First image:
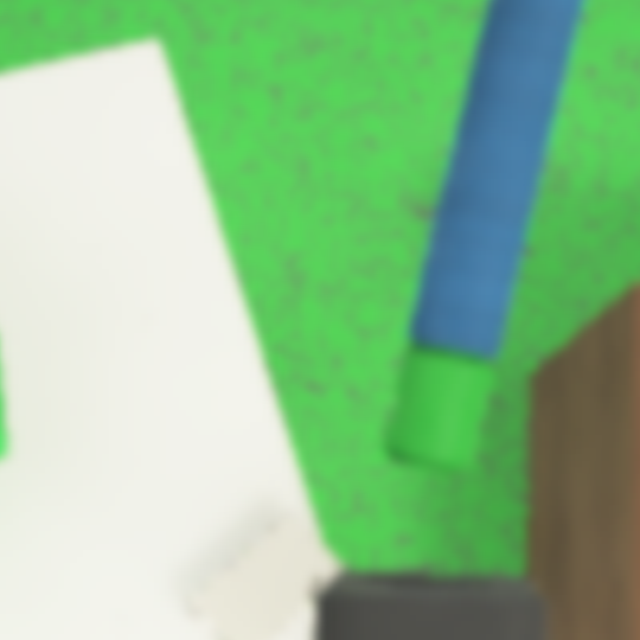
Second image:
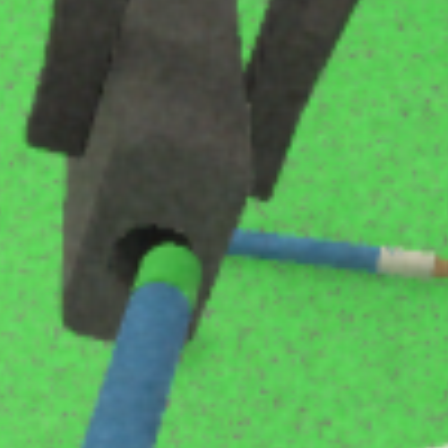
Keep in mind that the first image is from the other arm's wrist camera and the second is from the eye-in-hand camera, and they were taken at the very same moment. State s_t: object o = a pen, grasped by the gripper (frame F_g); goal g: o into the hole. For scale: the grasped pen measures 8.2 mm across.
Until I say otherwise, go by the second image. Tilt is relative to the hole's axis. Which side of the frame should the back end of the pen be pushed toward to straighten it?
Right

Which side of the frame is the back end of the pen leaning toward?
Left

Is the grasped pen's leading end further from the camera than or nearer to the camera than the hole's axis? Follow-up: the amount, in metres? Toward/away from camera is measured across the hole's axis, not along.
Nearer, 0.0059 m

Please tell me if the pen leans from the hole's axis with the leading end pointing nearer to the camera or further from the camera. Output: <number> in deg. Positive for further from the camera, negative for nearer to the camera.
5

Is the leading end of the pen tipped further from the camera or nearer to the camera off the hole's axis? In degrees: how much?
Further, 5°
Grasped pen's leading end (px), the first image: (423, 467)
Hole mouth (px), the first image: (427, 580)
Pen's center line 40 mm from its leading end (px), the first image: (526, 38)
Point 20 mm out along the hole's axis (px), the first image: (435, 366)
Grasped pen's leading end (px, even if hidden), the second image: (172, 268)
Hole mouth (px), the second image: (152, 261)
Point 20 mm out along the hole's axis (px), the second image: (154, 346)
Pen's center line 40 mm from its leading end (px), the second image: (121, 436)
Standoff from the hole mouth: 0.0106 m
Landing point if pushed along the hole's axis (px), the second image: (170, 224)
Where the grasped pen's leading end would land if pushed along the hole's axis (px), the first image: (420, 585)

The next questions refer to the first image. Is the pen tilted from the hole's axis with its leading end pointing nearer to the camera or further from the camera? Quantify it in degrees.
Further, 1°
